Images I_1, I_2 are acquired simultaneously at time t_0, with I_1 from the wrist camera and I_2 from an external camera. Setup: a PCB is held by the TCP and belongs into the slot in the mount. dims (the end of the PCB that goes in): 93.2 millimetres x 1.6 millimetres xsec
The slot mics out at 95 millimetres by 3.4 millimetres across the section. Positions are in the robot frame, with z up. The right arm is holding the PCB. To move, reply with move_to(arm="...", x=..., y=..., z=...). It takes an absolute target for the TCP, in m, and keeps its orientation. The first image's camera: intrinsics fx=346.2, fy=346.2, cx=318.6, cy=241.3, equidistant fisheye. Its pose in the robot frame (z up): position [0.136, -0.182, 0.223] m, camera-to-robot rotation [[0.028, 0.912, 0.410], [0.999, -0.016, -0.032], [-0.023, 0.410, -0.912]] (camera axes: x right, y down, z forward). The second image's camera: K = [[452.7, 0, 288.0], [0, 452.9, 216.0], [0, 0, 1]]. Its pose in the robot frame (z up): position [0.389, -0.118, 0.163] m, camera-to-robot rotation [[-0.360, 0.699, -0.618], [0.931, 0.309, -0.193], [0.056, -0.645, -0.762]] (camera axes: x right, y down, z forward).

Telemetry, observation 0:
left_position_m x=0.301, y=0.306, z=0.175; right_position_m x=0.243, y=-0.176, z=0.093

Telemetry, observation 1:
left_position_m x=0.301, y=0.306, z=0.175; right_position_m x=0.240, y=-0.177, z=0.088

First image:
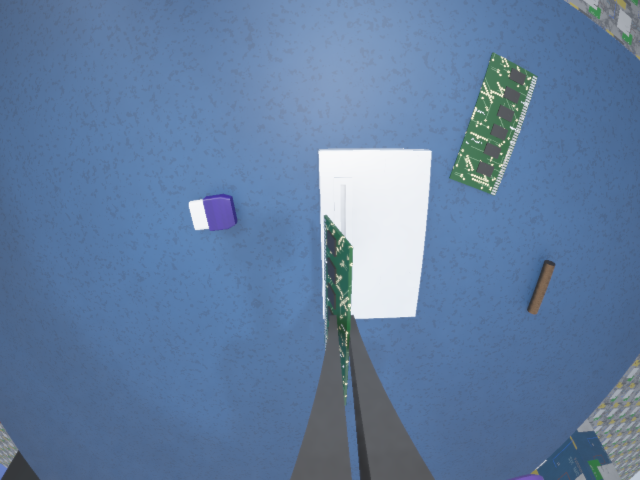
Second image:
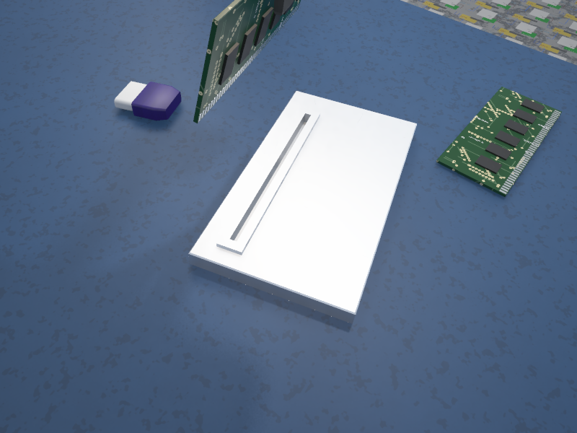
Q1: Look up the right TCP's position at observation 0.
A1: x=0.243, y=-0.176, z=0.093
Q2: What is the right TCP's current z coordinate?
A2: 0.088
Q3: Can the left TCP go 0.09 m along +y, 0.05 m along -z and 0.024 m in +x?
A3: move_to(arm="left", x=0.325, y=0.396, z=0.125)
